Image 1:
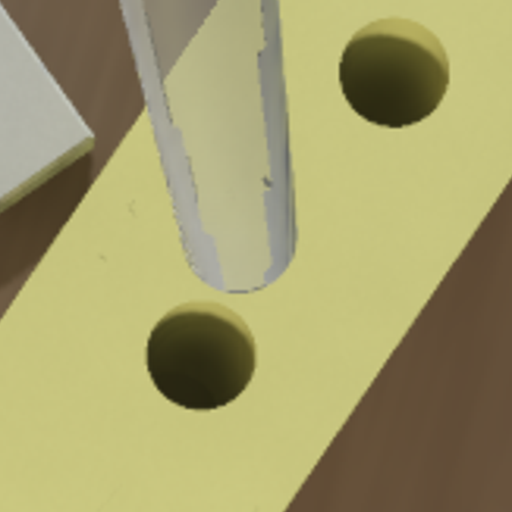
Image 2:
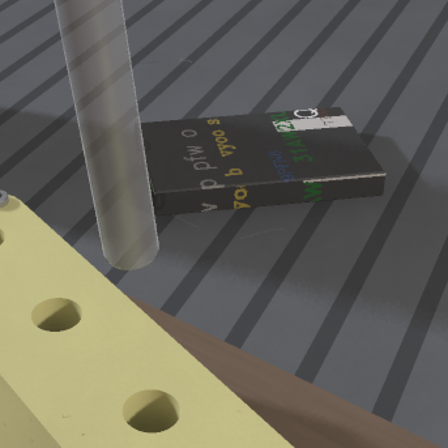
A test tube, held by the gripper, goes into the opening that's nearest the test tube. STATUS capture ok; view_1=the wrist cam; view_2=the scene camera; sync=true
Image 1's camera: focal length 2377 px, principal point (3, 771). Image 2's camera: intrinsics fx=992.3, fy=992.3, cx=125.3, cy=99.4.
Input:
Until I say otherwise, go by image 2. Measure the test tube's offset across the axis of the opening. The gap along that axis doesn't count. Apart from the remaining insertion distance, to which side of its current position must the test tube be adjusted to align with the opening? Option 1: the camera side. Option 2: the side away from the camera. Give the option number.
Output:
1
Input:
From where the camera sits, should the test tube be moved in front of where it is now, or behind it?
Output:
in front
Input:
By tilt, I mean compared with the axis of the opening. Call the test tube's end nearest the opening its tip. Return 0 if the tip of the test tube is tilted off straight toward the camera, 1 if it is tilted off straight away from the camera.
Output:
1
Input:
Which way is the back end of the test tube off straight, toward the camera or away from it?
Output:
Toward the camera, by 6.3°.
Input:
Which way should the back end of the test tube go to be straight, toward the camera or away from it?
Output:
Away from the camera, by 6.3°.
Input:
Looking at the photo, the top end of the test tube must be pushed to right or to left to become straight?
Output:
right
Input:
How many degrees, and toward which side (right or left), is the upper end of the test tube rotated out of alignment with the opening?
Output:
6.6° to the left
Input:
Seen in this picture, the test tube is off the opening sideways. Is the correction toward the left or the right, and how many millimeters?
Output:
Toward the right, 3.5 mm
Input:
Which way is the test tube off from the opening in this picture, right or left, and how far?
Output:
Left, 3.5 mm
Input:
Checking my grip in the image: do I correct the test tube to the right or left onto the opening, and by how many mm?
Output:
Right, 3.5 mm
